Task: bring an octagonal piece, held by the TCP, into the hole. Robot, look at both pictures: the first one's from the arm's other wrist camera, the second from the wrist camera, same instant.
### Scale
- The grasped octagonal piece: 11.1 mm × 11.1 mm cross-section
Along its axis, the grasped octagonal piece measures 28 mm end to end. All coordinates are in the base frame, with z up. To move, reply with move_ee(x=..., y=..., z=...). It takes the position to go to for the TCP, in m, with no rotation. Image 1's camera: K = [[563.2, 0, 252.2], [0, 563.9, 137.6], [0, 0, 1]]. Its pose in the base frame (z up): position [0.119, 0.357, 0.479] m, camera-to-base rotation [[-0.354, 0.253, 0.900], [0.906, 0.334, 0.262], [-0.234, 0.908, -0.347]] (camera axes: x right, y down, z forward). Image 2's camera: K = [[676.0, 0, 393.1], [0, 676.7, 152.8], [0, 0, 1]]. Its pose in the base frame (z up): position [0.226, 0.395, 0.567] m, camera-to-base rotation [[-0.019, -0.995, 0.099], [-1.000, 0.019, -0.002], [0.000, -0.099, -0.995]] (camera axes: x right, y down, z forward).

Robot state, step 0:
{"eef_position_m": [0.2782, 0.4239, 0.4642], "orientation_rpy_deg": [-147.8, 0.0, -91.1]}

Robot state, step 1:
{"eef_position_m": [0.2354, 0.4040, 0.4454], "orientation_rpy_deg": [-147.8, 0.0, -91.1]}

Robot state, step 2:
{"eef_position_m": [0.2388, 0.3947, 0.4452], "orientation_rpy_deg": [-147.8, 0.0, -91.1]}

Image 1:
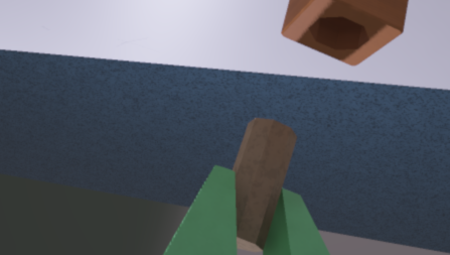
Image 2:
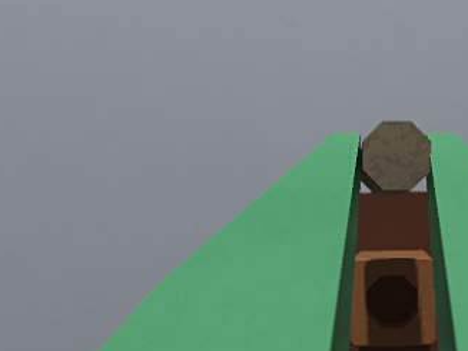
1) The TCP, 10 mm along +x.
move_ee(x=0.2488, y=0.3947, z=0.4452)
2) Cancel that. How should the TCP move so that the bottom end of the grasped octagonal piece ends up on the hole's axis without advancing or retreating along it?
move_ee(x=0.2107, y=0.3942, z=0.4452)
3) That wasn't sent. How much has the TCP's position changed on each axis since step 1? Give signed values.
[0.0034, -0.0093, -0.0002]
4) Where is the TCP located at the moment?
[0.2388, 0.3947, 0.4452]
